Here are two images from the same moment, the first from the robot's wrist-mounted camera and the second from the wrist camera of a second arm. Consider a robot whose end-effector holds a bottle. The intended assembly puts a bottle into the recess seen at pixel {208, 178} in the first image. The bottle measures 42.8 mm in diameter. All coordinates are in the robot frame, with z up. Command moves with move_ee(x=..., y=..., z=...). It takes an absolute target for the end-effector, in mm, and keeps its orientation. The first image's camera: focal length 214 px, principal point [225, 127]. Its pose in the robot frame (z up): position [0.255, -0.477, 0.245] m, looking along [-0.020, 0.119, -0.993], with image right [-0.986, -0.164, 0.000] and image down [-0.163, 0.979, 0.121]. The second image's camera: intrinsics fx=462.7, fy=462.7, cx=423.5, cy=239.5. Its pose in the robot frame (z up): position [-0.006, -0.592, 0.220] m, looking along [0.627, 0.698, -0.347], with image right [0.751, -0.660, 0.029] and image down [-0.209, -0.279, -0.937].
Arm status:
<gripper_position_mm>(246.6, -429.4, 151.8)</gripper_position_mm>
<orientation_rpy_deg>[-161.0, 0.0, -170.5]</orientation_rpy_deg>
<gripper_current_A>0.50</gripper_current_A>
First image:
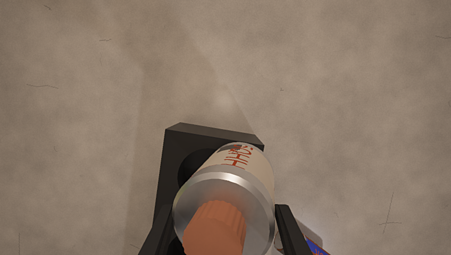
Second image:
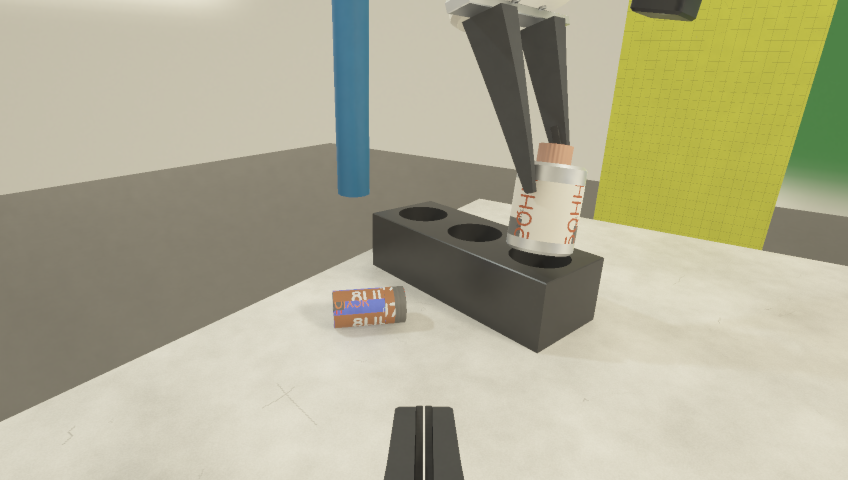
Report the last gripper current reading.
0.50 A
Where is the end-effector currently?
(246.6, -429.4, 151.8)
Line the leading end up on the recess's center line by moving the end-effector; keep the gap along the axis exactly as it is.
move_ee(x=266.7, y=-417.9, z=151.8)
